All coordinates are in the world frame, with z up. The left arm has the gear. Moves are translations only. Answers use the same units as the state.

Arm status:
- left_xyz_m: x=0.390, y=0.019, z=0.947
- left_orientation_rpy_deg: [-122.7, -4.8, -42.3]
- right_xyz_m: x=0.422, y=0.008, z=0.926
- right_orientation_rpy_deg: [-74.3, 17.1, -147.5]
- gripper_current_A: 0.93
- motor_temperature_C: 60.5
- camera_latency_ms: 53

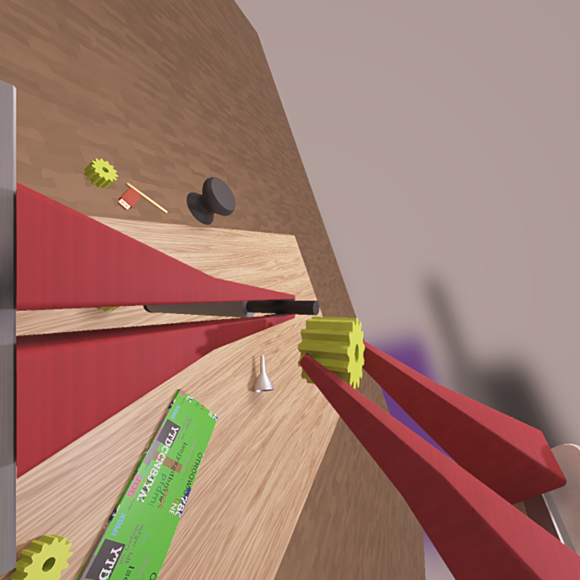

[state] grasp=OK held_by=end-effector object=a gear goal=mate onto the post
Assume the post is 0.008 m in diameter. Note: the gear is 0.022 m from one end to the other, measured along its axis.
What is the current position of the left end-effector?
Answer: x=0.390, y=0.019, z=0.947

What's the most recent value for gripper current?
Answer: 0.93 A

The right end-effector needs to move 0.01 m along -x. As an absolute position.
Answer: x=0.412, y=0.008, z=0.926
